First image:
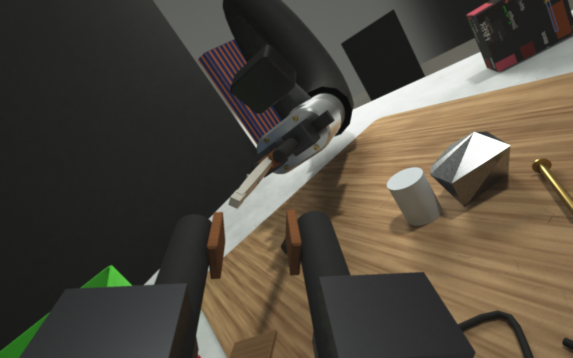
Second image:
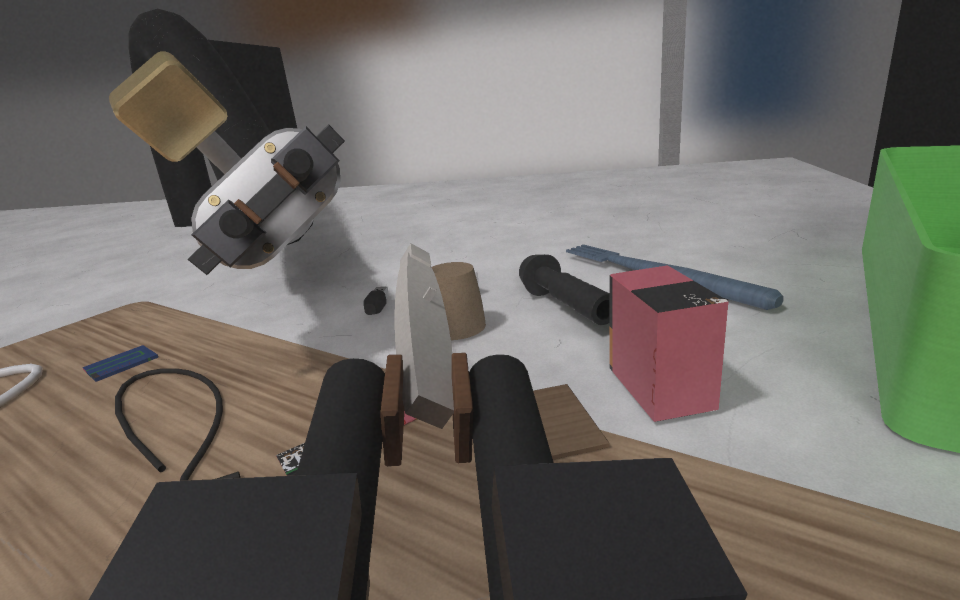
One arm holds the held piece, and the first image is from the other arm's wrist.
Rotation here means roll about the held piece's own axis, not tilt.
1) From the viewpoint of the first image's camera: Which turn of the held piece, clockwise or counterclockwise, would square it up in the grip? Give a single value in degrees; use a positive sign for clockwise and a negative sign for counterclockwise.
+31.7
